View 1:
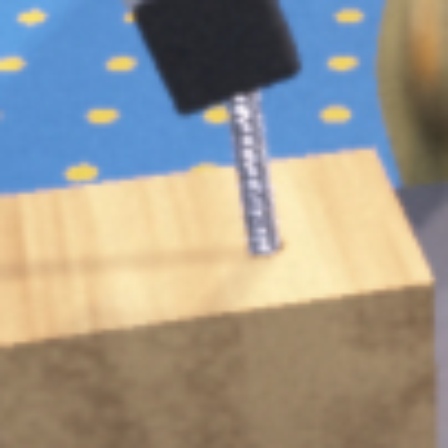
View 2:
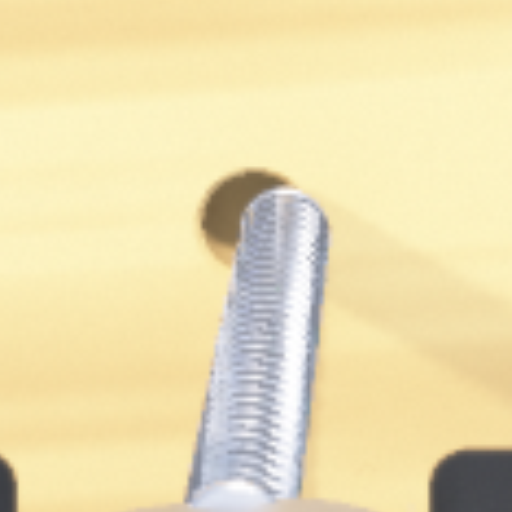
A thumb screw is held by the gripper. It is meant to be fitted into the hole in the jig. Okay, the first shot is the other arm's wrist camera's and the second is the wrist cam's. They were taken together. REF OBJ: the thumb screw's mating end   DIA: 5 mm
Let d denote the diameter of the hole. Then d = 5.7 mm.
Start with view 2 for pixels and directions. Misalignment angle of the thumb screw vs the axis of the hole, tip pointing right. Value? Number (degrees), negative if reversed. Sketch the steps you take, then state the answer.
Tip at (286, 229)
20 mm back along its center line: (254, 424)
If it were straight, that would be at (297, 403)
The difference has a component of 43.9 px left
At about 21.88 px/mm, that's 43.9 / 21.88 = 2.0 mm
Its rear end leans asin(2.0 / 20) = 6° that way, so its tip points right
=> 6
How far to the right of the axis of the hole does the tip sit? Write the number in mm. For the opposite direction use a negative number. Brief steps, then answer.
Tip at (286, 229), hole at (254, 226)
Gap along the axis ≈ 0.4 mm
Pushed straight in, it lands at (285, 226)
Its miss has a component of 31.4 px right
Scale that way ≈ 18.43 px/mm
Offset = 31.4 / 18.43 = 1.7 mm
=> 1.7
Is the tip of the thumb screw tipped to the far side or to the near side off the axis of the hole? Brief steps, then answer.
If it were straight, the thumb screw would be seen about 22° from end-on
It's seen about 25° from end-on
Its rear end leans 25 - 22 = 3° to the far side, so its tip points to the near side
=> near side
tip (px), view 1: (264, 249)
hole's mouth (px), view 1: (263, 245)
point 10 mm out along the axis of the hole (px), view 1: (258, 186)
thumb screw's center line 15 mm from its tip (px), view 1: (250, 156)
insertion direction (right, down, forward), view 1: [0.00, 0.83, 0.55]
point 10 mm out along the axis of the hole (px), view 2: (257, 305)
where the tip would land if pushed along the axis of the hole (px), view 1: (264, 251)
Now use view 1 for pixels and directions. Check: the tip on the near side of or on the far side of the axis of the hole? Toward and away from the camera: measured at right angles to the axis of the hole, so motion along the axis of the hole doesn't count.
near side
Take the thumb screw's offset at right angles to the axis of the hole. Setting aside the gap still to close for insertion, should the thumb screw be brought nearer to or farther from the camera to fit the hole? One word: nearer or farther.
farther
